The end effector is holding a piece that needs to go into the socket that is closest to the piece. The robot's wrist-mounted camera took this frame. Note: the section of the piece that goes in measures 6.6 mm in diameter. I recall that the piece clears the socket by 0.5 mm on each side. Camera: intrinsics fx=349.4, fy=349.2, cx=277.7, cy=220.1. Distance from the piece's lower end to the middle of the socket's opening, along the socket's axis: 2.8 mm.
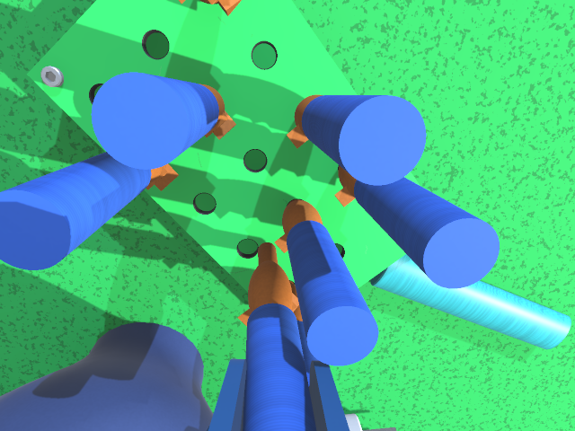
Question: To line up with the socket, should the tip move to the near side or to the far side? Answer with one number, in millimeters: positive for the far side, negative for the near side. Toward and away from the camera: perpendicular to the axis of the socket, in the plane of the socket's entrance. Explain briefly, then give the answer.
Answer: Tip at (267, 250), socket at (247, 248)
Gap along the axis ≈ 2.8 mm
Pushed straight in, it lands at (266, 247)
Its miss has a component of 1.3 px to the near side
Scale that way ≈ 2.47 px/mm
Offset = 1.3 / 2.47 = 0.5 mm
=> 0.5

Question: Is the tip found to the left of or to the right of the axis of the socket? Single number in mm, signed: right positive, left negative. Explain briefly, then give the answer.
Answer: Tip at (267, 250), socket at (247, 248)
Gap along the axis ≈ 2.8 mm
Pushed straight in, it lands at (266, 247)
Its miss has a component of 19.1 px right
Scale that way ≈ 2.71 px/mm
Offset = 19.1 / 2.71 = 7.0 mm
=> 7.0

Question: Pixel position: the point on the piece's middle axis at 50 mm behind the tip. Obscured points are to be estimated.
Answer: (273, 341)

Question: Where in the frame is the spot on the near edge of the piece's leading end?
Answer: (267, 241)

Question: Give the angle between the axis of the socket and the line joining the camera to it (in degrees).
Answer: 24°
